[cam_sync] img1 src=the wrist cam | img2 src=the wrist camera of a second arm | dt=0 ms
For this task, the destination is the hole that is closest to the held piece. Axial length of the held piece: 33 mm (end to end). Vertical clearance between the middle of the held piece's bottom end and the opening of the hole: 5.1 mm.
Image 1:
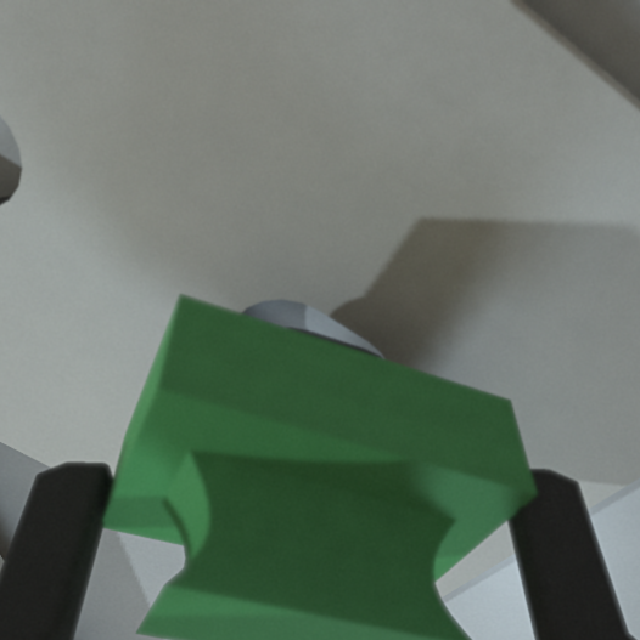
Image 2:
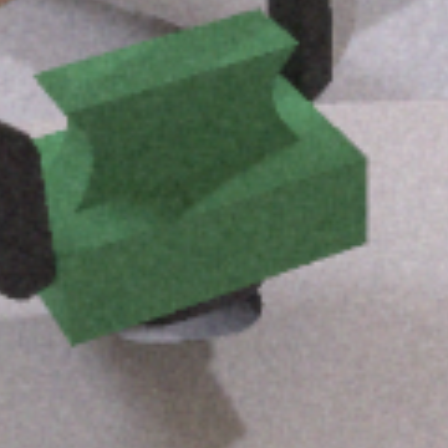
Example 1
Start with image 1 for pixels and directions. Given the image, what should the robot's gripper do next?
Swing the held piece's tail end 8 degrees to the left and 5 degrees toward the viewer, pivoting on its leading end. Turn it 10 degrees clockwise, as seen from its tail end. Shift the held piece 0.9 mm to the left and 2.0 mm away from the viewer. Then slide it straight in.

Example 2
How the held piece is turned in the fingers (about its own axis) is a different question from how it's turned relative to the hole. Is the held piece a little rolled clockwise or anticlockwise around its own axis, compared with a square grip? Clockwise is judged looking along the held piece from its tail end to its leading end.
clockwise

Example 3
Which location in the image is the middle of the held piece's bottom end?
(312, 378)

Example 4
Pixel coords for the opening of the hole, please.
(309, 363)

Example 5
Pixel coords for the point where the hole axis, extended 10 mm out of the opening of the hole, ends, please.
(297, 415)

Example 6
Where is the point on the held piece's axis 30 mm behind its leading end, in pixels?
(310, 613)

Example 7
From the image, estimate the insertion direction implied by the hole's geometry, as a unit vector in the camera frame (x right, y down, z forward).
[0.14, -0.59, 0.80]

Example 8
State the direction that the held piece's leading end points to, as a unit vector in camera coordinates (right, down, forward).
[0.01, -0.68, 0.74]

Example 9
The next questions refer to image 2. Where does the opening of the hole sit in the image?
(175, 301)

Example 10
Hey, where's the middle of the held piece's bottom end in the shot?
(184, 279)

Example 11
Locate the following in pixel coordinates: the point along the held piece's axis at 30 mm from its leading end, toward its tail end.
(167, 77)

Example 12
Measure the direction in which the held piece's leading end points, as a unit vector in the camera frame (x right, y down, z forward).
[0.13, 0.79, 0.60]

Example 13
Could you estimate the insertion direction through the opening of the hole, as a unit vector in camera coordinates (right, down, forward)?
[-0.03, 0.81, 0.59]

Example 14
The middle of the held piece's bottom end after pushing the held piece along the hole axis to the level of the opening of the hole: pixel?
(179, 311)

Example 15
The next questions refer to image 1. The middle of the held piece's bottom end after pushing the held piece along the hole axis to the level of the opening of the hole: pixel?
(318, 353)

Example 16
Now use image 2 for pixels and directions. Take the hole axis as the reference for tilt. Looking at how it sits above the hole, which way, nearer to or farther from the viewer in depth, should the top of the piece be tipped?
Away from the viewer

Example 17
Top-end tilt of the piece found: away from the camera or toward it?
The top end is tilted 3° toward the camera.

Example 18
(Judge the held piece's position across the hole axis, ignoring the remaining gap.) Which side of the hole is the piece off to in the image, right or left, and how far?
Right, 0.8 mm
